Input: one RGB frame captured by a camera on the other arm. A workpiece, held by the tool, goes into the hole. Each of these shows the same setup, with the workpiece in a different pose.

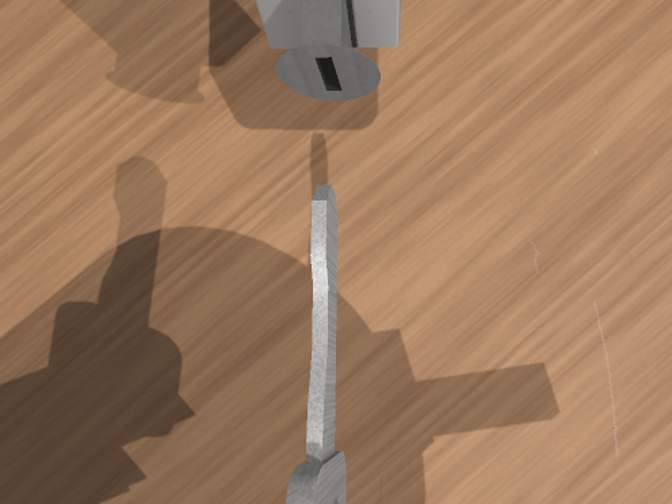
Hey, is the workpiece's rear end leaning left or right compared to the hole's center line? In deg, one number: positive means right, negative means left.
0.1
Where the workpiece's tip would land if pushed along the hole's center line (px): (328, 75)

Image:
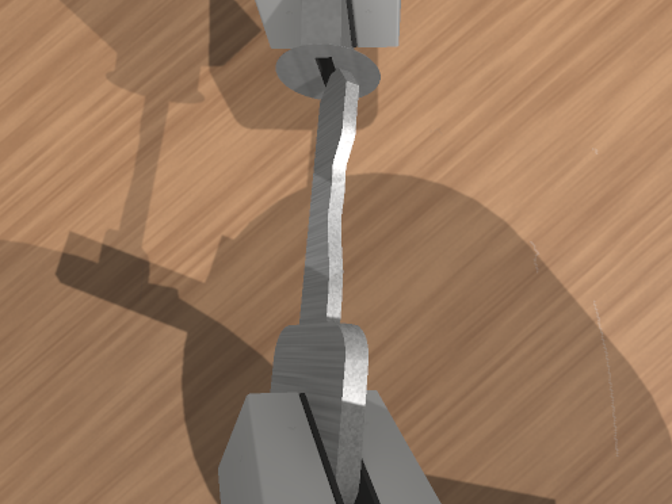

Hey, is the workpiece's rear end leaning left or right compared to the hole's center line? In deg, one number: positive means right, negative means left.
-3.7

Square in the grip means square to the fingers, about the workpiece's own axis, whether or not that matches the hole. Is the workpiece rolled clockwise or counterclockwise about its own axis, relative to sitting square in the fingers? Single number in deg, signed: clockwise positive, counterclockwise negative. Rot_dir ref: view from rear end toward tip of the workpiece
-0.1
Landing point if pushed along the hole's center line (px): (340, 71)
